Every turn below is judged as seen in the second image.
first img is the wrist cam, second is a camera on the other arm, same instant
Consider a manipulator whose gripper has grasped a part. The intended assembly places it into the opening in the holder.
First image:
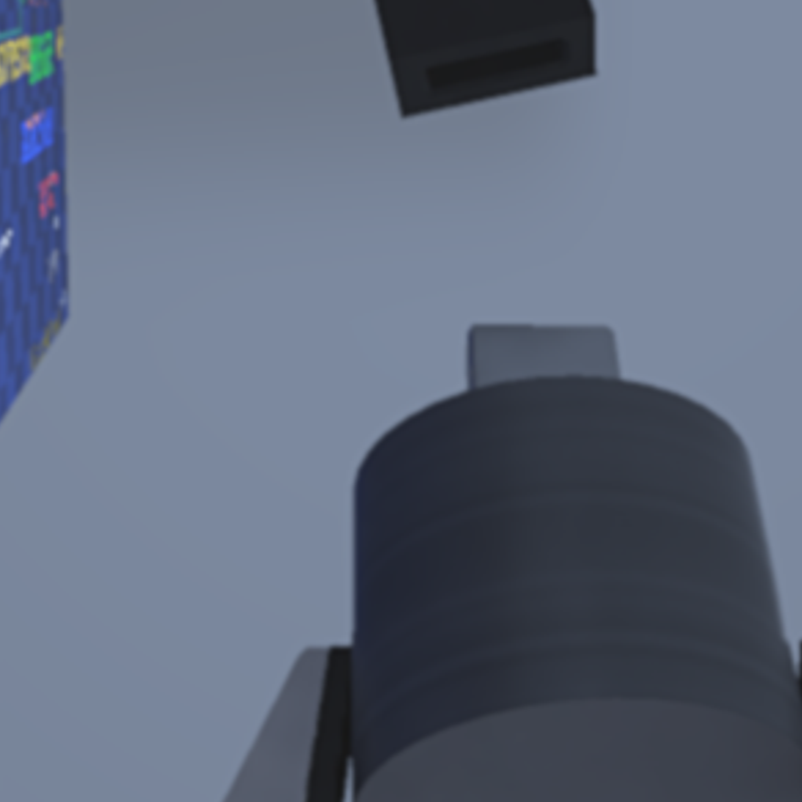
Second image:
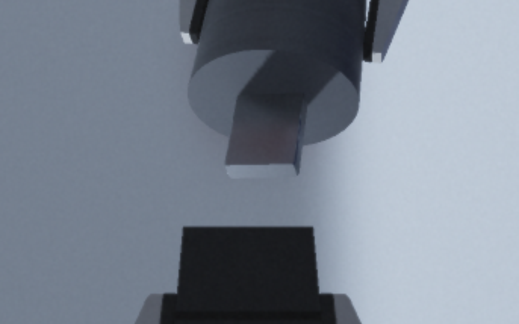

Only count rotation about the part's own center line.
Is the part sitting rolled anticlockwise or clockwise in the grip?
anticlockwise
